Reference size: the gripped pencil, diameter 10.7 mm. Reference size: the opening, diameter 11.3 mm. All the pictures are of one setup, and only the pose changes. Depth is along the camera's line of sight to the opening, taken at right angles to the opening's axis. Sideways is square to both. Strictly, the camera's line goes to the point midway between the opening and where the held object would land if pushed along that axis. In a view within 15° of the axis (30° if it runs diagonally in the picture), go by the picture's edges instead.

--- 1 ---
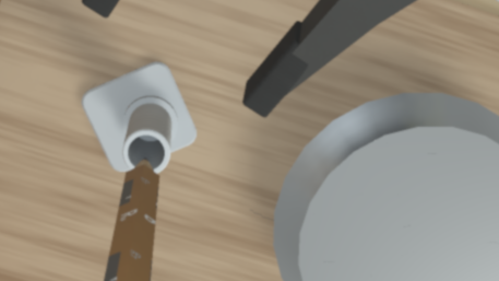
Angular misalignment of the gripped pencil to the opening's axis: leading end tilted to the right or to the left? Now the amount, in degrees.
0°
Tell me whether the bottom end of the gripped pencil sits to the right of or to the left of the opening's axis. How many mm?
0.0 mm
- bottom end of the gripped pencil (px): (145,159)
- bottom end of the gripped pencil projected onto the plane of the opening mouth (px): (146,153)
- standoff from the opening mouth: 6.9 mm

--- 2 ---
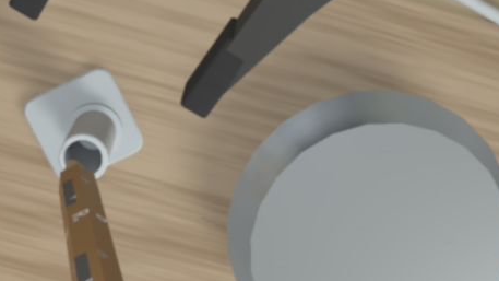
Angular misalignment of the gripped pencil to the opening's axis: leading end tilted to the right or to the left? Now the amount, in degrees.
10° left
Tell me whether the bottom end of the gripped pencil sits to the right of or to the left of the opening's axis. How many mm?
3.0 mm left
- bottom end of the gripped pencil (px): (71,158)
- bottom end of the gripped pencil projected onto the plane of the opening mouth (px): (71,158)
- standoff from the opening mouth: 0.2 mm

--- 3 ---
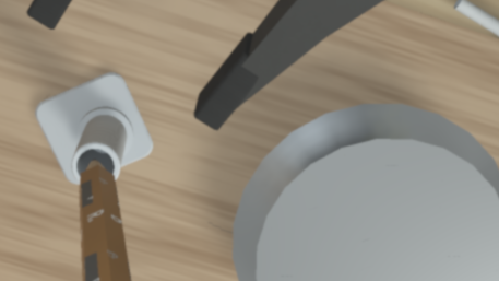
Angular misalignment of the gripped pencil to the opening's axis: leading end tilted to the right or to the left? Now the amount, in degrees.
6° left
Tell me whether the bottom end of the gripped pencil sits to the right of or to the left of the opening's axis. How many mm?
0.9 mm left
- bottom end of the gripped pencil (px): (94,160)
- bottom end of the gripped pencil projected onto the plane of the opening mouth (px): (94,158)
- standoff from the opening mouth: 1.1 mm

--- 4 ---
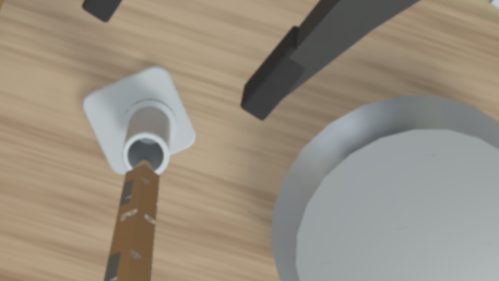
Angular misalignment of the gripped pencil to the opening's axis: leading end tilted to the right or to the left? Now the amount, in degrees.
0°
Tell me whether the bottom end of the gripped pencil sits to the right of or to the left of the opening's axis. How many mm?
0.1 mm right
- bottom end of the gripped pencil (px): (145,159)
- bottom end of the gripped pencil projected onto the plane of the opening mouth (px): (146,149)
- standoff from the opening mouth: 10.6 mm

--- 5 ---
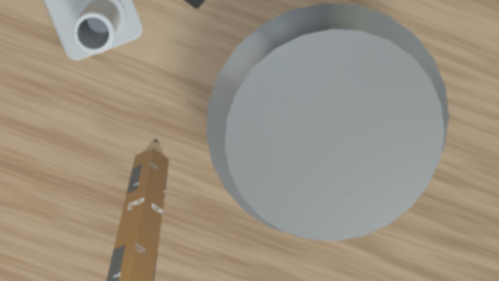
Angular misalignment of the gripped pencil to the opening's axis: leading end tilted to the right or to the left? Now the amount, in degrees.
1° right
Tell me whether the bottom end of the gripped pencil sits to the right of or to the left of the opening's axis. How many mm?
23.7 mm right
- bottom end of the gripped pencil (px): (155,140)
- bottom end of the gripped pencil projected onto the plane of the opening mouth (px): (161,89)
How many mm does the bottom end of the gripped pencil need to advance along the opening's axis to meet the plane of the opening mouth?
Can't tell exactly from nearly end-on: roughly 51 to 86 mm. A look from the side would settle it.

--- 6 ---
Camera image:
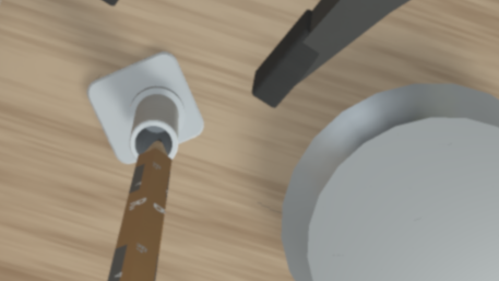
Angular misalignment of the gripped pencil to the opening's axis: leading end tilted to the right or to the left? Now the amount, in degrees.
2° right
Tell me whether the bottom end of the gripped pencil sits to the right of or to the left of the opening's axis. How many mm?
1.5 mm right
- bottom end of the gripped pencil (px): (159,140)
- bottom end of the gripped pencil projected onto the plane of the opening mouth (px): (159,137)
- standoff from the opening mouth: 3.0 mm

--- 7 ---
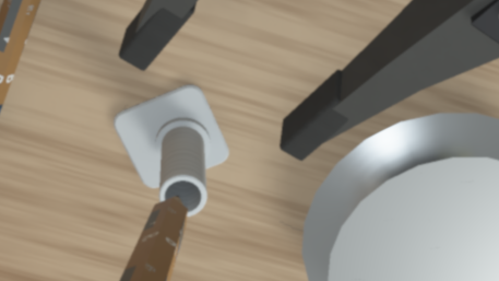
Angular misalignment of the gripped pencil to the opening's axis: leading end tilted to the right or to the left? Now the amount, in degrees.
5° right
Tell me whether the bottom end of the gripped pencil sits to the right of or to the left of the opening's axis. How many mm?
1.7 mm left
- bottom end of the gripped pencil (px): (177,197)
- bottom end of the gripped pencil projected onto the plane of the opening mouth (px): (177,190)
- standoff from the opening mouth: 4.1 mm
